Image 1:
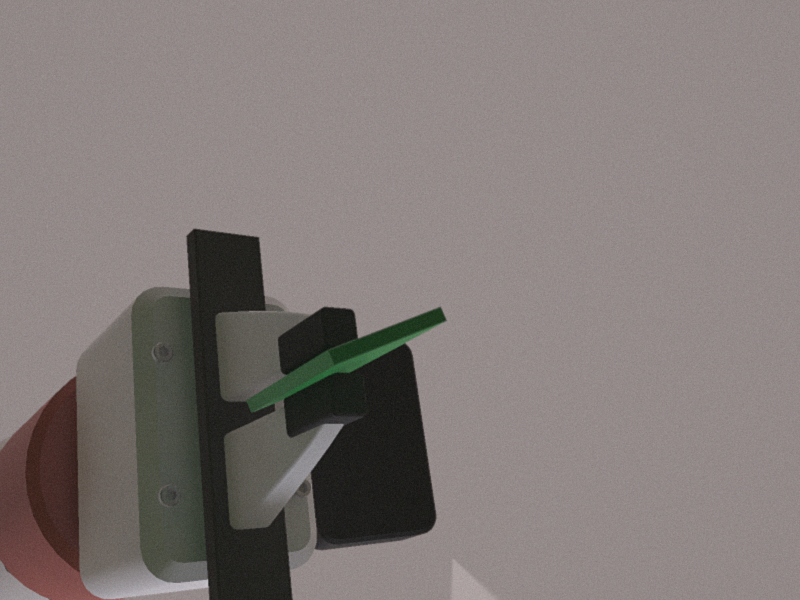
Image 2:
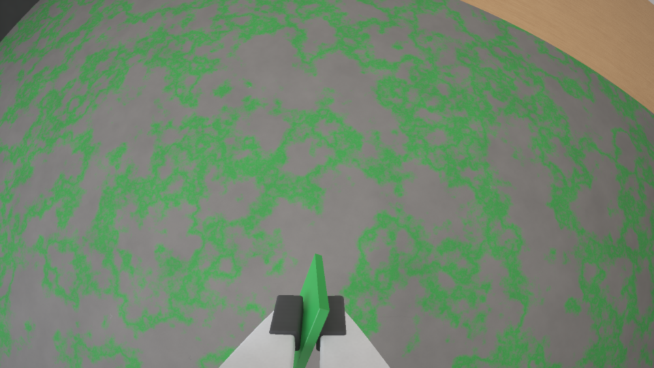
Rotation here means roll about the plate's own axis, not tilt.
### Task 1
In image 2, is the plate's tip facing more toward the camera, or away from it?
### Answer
Away
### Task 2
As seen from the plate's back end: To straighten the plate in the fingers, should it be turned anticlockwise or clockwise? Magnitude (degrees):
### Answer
Anticlockwise, 20°
